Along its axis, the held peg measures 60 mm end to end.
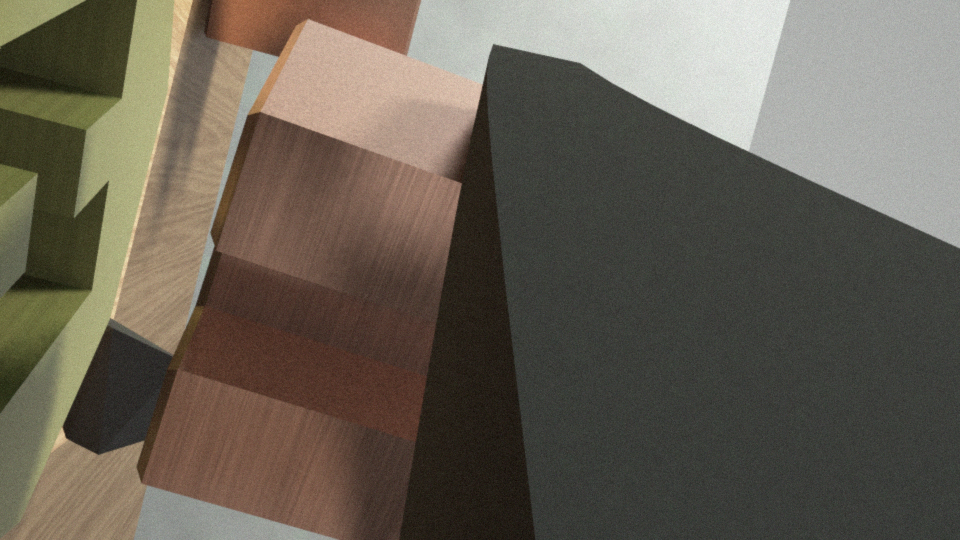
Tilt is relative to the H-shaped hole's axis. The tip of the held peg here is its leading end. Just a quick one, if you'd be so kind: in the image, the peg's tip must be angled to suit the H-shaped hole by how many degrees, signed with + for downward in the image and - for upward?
+4°
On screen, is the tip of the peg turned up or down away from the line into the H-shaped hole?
up
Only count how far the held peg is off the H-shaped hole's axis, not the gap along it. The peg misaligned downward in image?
No
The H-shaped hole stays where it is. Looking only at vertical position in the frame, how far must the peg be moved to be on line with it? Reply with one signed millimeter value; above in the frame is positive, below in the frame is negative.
-1 mm
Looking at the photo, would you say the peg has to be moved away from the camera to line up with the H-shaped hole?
No
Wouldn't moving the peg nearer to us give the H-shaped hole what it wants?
Yes
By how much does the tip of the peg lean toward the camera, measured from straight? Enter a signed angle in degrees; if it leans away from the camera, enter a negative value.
4°
